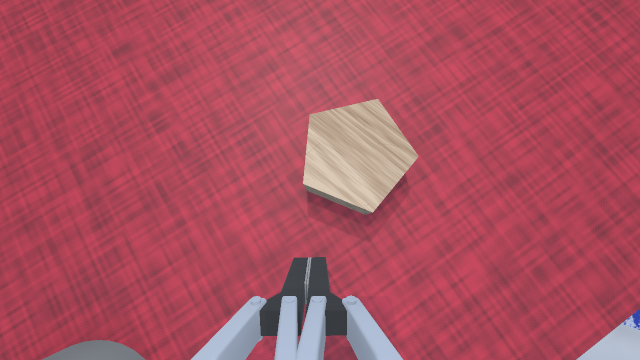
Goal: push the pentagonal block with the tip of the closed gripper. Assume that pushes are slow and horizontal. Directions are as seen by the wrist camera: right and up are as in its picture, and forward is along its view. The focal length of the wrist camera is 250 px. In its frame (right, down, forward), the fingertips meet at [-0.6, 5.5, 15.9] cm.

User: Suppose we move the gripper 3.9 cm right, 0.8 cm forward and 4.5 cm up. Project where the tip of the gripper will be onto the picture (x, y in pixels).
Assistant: [368, 194]

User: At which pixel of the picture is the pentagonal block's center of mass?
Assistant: [353, 158]

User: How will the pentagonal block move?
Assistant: It slides, and turns counterclockwise by about 20° (seen from above).
